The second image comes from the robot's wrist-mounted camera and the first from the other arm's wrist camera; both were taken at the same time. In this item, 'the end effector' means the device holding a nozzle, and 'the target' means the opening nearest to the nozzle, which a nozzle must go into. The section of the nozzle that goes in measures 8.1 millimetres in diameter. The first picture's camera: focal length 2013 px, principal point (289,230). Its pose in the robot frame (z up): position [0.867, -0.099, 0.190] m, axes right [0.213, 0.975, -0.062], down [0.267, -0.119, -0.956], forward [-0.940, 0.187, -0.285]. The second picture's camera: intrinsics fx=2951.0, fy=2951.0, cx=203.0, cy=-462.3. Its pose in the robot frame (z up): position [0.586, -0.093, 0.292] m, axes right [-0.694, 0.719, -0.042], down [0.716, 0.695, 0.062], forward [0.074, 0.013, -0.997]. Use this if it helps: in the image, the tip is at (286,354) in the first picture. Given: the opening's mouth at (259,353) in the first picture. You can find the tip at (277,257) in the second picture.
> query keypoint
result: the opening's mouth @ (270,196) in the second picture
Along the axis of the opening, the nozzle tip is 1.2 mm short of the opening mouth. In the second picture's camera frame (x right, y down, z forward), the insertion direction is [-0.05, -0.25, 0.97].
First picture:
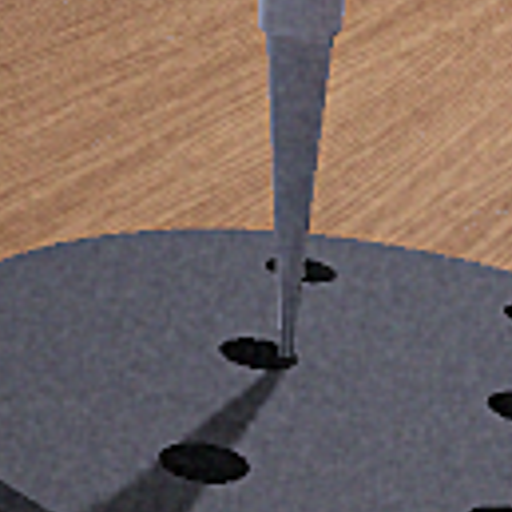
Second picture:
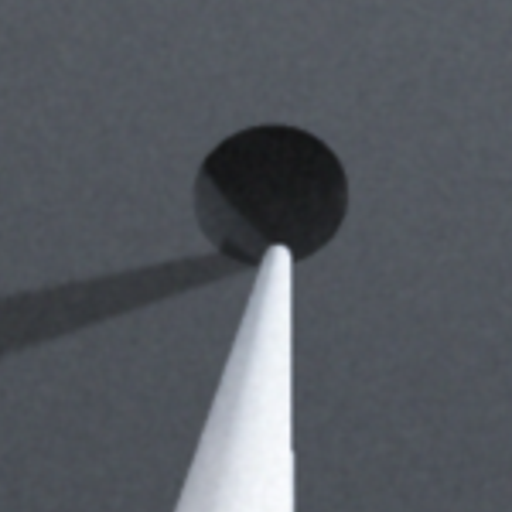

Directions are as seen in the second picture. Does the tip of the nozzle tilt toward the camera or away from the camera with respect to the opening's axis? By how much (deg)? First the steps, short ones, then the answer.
If it were straight, the nozzle would be seen about 29° from end-on
It's seen about 27° from end-on
Its tail end leans 29 - 27 = 2° toward the camera, so its tip points away from the camera
So: Away, 2 degrees
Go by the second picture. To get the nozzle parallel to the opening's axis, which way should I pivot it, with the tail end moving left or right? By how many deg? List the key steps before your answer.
Tip at (277,257)
20 mm back along its center line: (251,411)
If it were straight, that would be at (301,422)
The difference has a component of 47.3 px left
At about 16.93 px/mm, that's 47.3 / 16.93 = 2.8 mm
Its tail end leans asin(2.8 / 20) = 8° that way, so its tip points right
So: Right, 8 degrees
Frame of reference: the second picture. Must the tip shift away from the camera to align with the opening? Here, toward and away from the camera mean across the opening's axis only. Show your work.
The second picture: tip at (277,257), opening at (270,196)
The first picture: tip at (286,354), opening at (259,353)
Let g be the gap along the axis, d the offset away from the second picture's camera, and s the offset to the right in the second picture
s ≈ -0.1 mm
In the second picture it looks 3.9 mm out along the axis: 0.46 g + 0.89 d = 3.9
In the first picture it looks 0.5 mm out along the axis: 0.93 g - 0.15 d + 0.34 s = 0.5
Solving: g = 1.2 mm, d = 3.8 mm
So: No
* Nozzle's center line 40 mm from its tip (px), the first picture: (299,56)
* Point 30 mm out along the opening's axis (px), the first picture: (294,130)
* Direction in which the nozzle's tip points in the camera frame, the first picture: [-0.04, 0.91, 0.41]
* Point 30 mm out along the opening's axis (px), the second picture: (307,448)
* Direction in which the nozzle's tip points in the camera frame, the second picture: [0.10, -0.22, 0.97]
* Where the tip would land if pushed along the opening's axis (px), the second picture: (275,248)
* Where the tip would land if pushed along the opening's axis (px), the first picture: (284,362)
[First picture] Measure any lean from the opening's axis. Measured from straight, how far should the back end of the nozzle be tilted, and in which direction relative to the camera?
6°, away from the camera
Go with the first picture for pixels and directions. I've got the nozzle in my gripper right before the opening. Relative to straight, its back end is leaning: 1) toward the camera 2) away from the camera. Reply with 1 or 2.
1
